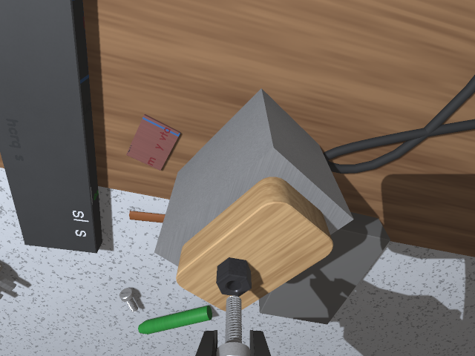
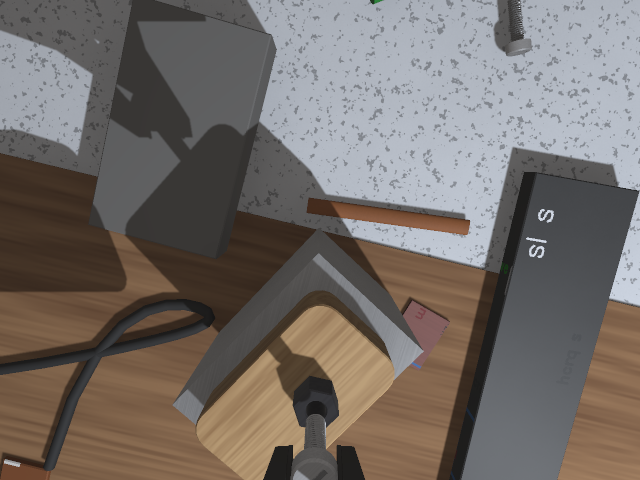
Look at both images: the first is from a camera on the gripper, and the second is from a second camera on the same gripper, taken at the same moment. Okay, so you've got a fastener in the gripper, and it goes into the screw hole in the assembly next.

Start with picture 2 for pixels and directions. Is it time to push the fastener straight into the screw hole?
Yes. It's lined up and straight, so push it straight in.
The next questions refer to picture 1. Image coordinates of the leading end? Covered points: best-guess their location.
(233, 299)
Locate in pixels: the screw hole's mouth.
(234, 286)
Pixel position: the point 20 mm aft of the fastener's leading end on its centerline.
(233, 352)
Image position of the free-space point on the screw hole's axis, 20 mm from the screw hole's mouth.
(233, 334)
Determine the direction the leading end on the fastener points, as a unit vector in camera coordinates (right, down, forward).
[0.00, -0.55, 0.83]
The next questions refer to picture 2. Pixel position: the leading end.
(315, 422)
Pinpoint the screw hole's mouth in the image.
(315, 411)
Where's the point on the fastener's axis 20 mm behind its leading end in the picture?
(314, 468)
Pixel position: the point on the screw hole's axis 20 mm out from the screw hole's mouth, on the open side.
(315, 452)
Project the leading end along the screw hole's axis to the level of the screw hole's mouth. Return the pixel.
(315, 411)
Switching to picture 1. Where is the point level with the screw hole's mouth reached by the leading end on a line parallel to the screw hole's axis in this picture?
(234, 286)
